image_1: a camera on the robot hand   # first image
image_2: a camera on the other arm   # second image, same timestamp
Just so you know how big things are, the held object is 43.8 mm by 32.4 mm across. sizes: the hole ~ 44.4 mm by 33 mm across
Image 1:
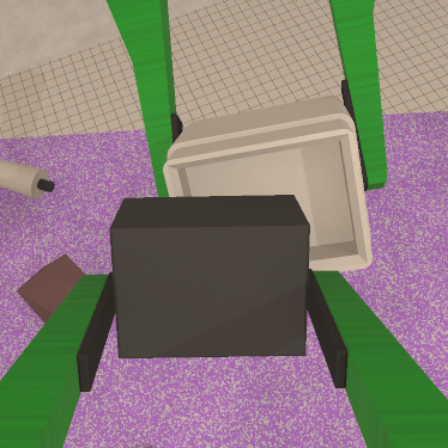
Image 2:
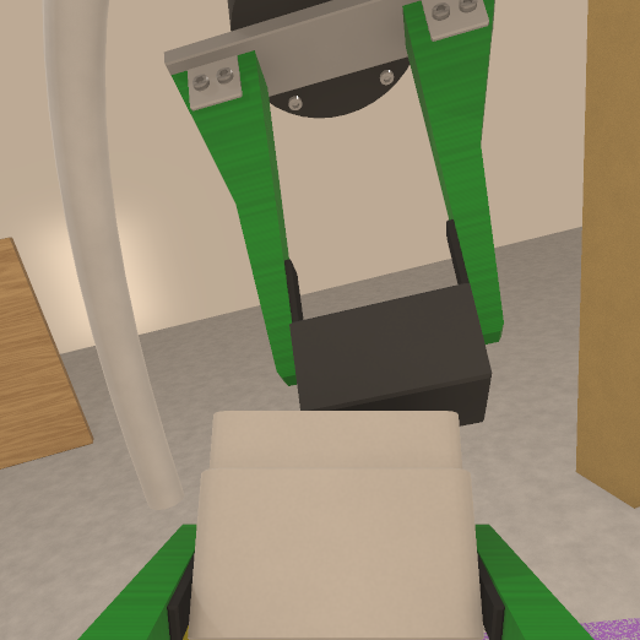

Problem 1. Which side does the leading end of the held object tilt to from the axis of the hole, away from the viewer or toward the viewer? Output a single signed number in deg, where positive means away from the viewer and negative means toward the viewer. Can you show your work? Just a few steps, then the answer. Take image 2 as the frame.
Leading end at (400, 419)
20 mm back along its center line: (387, 348)
If it were straight, that would be at (397, 348)
The difference has a component of 0.9 px toward the viewer
At about 1.84 px/mm, that's 0.9 / 1.84 = 0.5 mm
Its tail end leans asin(0.5 / 20) = 1° that way, so its leading end points away from the viewer
Answer: 1
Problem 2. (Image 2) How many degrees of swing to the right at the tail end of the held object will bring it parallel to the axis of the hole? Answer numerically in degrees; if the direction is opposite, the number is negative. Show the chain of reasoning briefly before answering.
Leading end at (400, 419)
20 mm back along its center line: (387, 348)
If it were straight, that would be at (397, 348)
The difference has a component of 10.4 px to the left
At about 3.81 px/mm, that's 10.4 / 3.81 = 2.7 mm
Its tail end leans asin(2.7 / 20) = 8° that way, so its leading end points to the right
Answer: 8
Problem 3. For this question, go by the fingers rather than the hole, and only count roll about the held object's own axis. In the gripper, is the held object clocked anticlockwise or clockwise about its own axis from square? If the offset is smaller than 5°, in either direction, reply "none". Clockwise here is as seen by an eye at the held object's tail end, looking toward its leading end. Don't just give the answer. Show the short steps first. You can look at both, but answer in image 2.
Across its leading end, its midline runs from (319, 435) to (485, 402)
Square in the fingers, that would run from (319, 435) to (485, 402)
So it's rolled about 0°
Answer: none
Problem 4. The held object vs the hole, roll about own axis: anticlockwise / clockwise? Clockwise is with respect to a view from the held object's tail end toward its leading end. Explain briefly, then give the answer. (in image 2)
Across its leading end, its midline runs from (319, 435) to (485, 402)
Matched to the hole, that would run from (317, 429) to (482, 408)
So it's rolled about 11° clockwise
Answer: Clockwise
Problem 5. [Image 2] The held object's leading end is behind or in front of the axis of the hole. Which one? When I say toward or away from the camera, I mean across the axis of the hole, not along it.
Behind
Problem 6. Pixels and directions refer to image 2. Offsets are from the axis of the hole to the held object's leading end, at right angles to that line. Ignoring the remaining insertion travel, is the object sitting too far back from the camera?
Yes.
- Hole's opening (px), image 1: (267, 214)
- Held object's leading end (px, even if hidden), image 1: (210, 253)
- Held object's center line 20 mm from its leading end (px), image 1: (210, 286)
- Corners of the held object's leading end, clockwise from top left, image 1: (127, 199), (290, 196), (288, 303), (134, 306)
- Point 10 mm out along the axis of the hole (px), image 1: (266, 228)
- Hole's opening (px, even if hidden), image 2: (335, 442)
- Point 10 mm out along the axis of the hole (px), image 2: (335, 404)
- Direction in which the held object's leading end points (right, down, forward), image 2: [0.14, 0.94, -0.31]
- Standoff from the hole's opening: 8.2 mm
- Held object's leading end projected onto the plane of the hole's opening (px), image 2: (401, 449)
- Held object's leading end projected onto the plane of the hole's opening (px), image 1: (213, 240)
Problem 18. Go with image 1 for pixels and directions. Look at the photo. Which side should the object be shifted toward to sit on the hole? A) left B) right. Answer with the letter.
B
